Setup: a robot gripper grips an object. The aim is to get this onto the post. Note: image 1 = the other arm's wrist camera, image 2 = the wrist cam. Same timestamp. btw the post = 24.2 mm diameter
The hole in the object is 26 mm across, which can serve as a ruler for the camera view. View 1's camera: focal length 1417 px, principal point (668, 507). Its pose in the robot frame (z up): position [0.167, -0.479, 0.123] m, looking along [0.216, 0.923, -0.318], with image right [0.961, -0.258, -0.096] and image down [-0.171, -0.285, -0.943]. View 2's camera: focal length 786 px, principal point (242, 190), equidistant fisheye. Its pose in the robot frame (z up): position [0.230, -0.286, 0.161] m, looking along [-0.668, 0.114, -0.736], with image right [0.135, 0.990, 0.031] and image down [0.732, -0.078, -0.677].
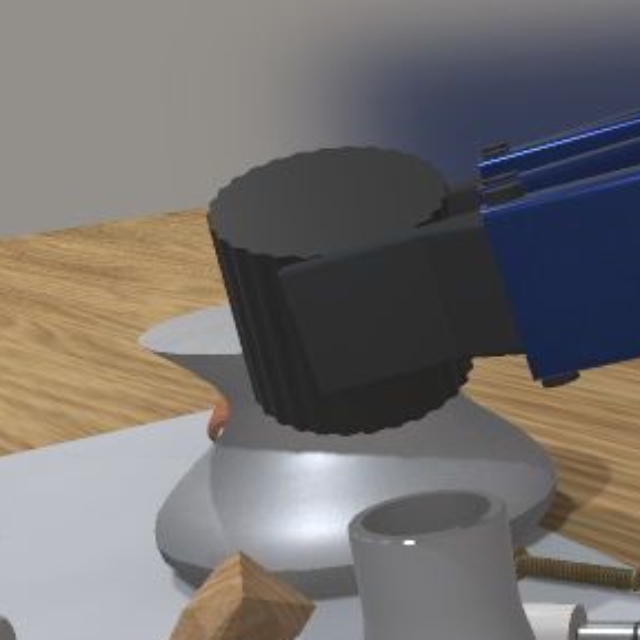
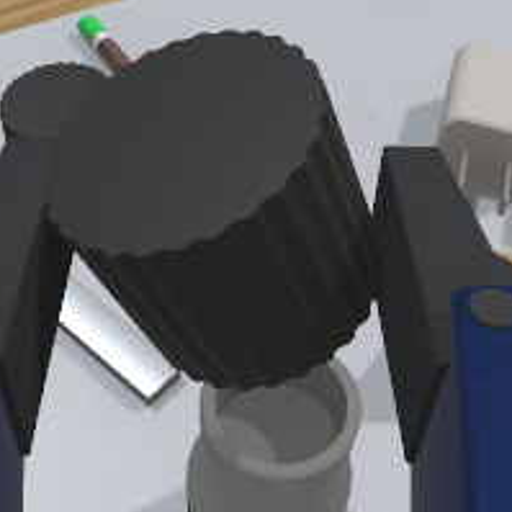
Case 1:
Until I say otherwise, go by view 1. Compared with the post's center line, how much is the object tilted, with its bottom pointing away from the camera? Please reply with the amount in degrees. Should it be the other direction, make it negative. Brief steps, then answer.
If it were straight, the object would be seen about 78° from end-on
It's seen about 57° from end-on
Its tail end leans 78 - 57 = 21° closer to the camera, so its bottom points farther from the camera
Answer: 21

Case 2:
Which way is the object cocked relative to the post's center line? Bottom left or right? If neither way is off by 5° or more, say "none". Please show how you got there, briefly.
Bottom at (364, 371)
20 mm back along its center line: (338, 248)
If it were straight, that would be at (340, 232)
The difference has a component of 3.8 px left
At about 7.42 px/mm, that's 3.8 / 7.42 = 0.5 mm
Its tail end leans asin(0.5 / 20) = 1° that way, so its bottom points right
Answer: none

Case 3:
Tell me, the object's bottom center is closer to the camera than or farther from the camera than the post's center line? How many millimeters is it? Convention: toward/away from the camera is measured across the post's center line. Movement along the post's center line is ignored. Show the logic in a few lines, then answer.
View 1: bottom at (364, 371), post at (426, 513)
View 2: bottom at (261, 279), post at (281, 403)
Let g be the gap along the axis, d the offset away from view 1's camera, and s the offset to the right in view 1
s ≈ -5.7 mm
In view 1 it looks 21.7 mm out along the axis: 0.95 g + 0.3 d = 21.7
In view 2 it looks -4.9 mm across the axis (right is positive): 0.97 d + 0.26 s = -4.9
Solving: g = 24.0 mm, d = -3.5 mm
Answer: 3.5 mm closer
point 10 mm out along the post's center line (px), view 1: (416, 450)
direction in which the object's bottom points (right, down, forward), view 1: [0.04, 0.77, 0.64]
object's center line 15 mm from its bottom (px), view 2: (219, 205)
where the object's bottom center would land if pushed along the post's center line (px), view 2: (253, 371)
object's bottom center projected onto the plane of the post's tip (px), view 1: (390, 526)

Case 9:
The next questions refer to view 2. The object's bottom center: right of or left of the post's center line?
left

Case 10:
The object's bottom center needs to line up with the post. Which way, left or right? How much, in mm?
4.7 mm right
